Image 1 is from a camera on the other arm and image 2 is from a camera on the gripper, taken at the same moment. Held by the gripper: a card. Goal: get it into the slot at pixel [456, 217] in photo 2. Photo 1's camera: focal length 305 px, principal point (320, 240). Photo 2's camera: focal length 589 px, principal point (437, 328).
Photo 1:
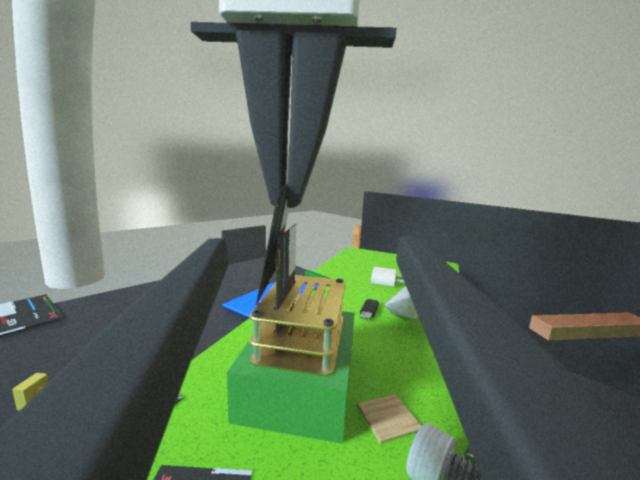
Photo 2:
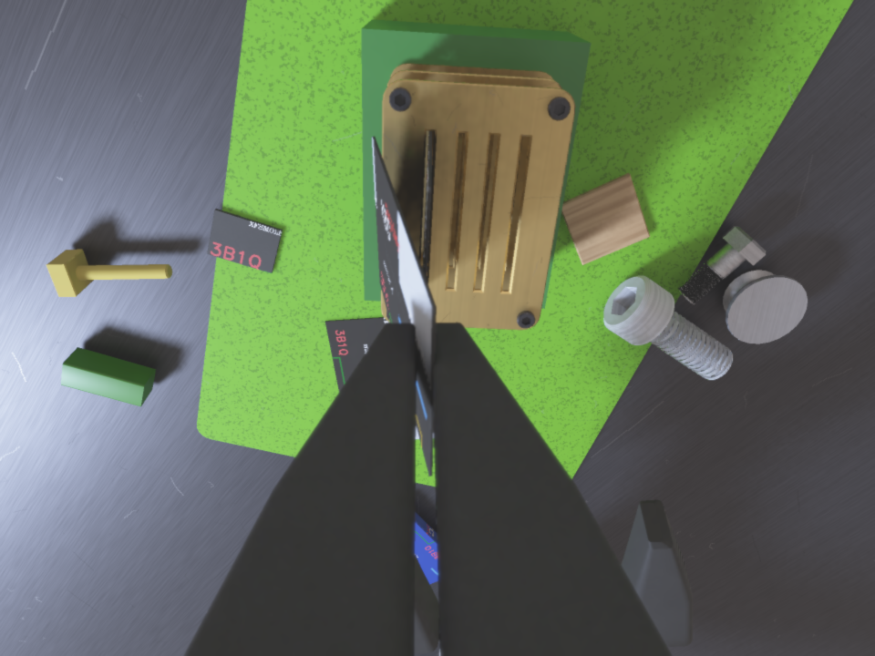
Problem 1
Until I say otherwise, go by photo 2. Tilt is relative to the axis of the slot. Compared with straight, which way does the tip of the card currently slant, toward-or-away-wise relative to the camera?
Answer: Toward the camera
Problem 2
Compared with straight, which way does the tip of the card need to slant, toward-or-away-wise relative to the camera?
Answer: Away from the camera
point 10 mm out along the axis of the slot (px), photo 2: (457, 228)
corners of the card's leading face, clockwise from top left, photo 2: (372, 140), (375, 140), (381, 278), (379, 278)
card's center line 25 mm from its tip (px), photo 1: (272, 259)
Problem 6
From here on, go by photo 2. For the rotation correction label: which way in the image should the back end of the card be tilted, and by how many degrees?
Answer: Left, 13°
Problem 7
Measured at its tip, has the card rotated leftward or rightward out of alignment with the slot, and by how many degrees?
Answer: Leftward, 13°
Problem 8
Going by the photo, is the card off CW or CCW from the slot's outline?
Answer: It's off 3° CCW.
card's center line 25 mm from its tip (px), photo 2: (389, 256)
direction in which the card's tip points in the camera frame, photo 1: [-0.24, 0.89, 0.39]
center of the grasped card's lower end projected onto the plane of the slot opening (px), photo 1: (266, 290)
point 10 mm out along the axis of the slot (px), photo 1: (299, 283)
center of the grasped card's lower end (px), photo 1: (266, 286)
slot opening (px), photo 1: (298, 294)
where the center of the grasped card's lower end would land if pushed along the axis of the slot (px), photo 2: (378, 211)
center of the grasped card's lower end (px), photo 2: (377, 215)
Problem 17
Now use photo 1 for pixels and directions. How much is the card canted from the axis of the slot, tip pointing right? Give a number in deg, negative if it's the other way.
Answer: -10
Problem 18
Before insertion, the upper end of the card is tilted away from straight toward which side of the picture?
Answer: Right
